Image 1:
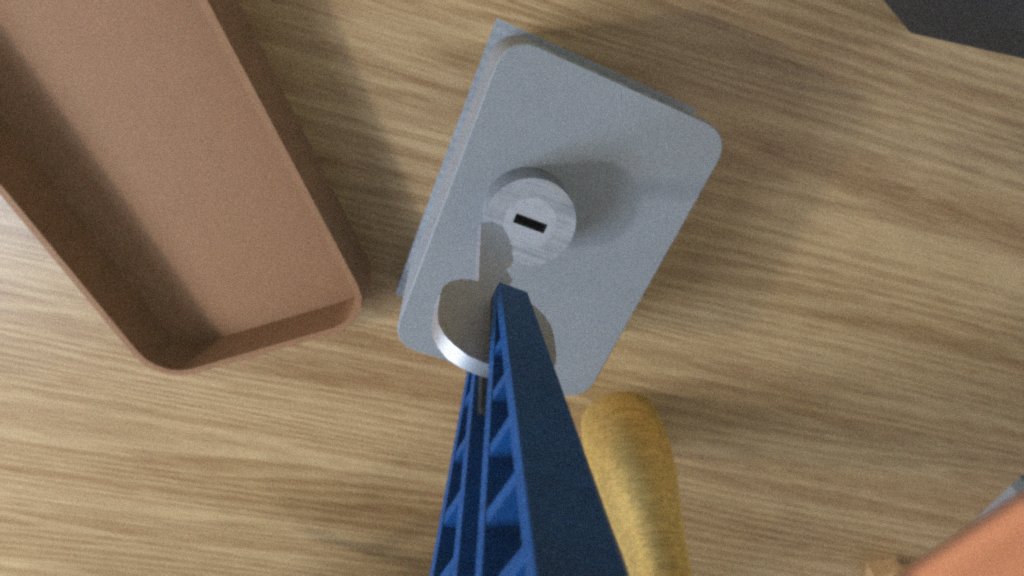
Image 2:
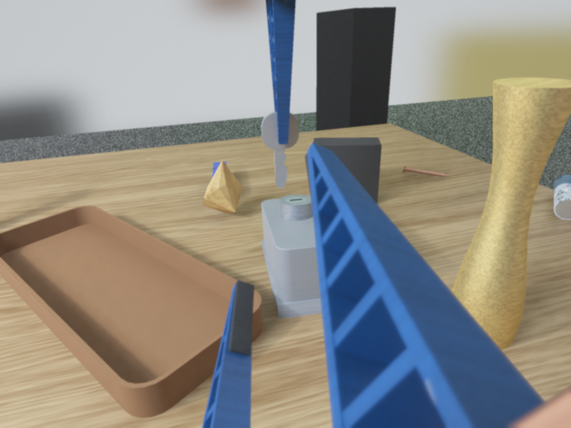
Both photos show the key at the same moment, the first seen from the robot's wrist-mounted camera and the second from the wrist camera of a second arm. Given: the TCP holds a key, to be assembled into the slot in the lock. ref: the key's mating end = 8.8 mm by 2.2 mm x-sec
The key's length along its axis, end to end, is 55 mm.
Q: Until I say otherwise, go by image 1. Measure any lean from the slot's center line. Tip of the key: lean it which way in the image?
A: Left
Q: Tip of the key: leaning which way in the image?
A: Right
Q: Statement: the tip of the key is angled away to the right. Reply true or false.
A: true
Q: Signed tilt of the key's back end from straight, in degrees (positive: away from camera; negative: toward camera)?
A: +8°
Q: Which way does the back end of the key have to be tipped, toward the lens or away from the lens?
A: Toward the lens
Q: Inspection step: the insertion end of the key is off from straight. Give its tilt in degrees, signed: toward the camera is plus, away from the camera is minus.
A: 8°
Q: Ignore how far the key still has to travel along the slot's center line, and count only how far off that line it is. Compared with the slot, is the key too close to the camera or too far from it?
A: Too close
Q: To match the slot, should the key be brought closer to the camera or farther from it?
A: Farther
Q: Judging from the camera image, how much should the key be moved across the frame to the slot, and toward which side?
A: 9 mm toward the right
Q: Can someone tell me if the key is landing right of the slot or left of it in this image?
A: It's landing left of it.
